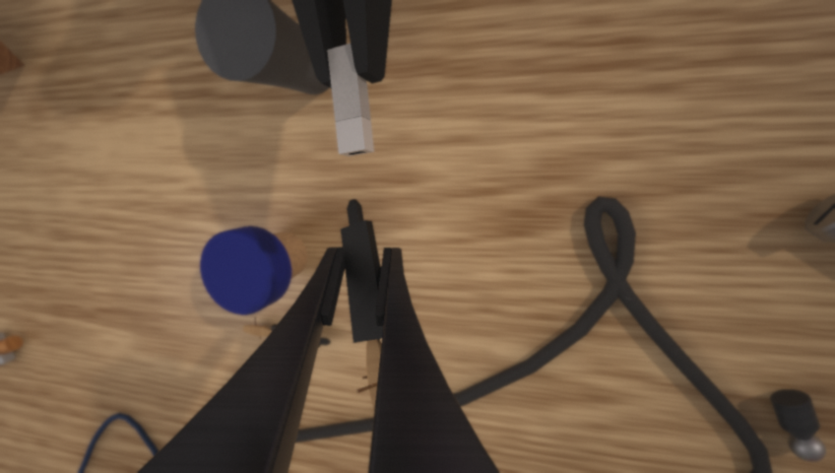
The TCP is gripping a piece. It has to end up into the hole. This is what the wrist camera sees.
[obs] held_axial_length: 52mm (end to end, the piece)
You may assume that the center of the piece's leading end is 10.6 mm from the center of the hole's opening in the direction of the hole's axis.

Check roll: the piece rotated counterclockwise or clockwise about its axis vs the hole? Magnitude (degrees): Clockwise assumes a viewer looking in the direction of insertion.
Can't tell exactly from this view: somewhere between 5 degrees counterclockwise and 34 degrees counterclockwise. I'd look again from closer, or from another side.

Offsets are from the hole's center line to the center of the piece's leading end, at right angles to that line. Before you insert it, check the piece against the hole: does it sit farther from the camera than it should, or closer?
Farther

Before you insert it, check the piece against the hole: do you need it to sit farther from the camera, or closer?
Closer

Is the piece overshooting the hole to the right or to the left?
left

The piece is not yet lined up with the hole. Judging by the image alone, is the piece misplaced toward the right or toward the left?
Toward the left

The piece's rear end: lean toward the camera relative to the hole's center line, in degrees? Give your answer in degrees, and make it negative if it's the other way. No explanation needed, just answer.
14

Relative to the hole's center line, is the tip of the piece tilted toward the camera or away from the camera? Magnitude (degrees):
away, 14 degrees

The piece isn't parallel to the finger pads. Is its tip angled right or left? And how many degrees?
left, 10 degrees

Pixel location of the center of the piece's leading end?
(352, 199)

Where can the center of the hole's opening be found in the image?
(356, 152)

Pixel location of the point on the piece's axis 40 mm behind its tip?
(377, 368)

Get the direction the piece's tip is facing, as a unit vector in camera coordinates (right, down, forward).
[-0.17, -0.97, 0.19]

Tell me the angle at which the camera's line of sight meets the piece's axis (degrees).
72 degrees

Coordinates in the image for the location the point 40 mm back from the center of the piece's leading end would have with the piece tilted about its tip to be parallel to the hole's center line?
(369, 361)
